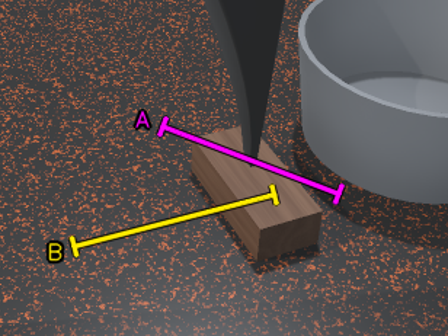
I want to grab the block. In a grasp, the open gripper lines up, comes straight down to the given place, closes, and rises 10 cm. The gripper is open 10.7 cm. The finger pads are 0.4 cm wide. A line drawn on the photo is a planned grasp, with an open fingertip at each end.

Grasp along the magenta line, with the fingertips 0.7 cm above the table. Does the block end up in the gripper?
No.
